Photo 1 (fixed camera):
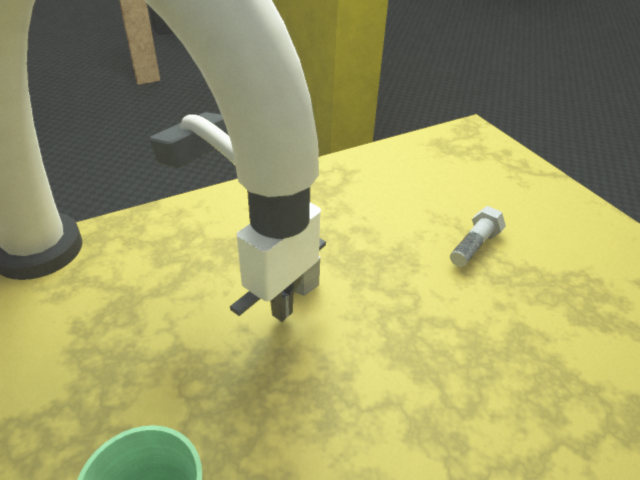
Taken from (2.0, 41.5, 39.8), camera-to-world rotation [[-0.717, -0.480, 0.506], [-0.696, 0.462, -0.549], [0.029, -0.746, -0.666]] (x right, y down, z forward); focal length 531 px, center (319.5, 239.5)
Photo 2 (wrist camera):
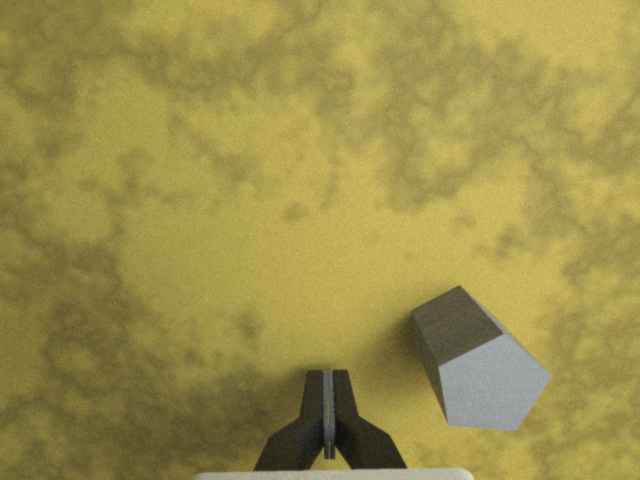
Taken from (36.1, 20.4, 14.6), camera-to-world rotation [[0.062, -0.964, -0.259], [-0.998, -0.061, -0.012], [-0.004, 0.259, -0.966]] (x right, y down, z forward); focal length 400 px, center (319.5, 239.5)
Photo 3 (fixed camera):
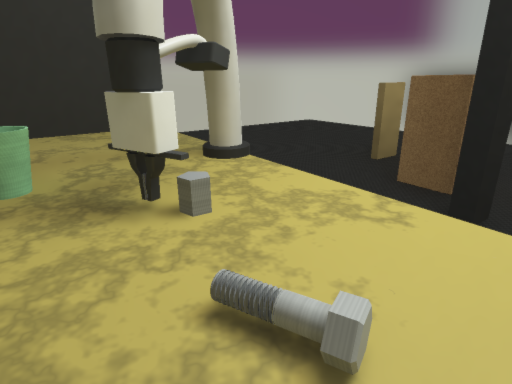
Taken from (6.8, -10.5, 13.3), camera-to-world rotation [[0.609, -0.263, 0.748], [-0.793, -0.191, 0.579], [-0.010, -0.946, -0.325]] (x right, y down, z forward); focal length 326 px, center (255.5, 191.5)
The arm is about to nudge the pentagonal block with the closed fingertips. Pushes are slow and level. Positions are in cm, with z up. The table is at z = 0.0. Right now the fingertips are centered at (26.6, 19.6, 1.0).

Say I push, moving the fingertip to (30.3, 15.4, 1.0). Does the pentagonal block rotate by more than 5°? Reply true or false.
true

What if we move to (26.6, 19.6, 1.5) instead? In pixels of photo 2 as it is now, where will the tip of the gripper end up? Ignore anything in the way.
(328, 394)
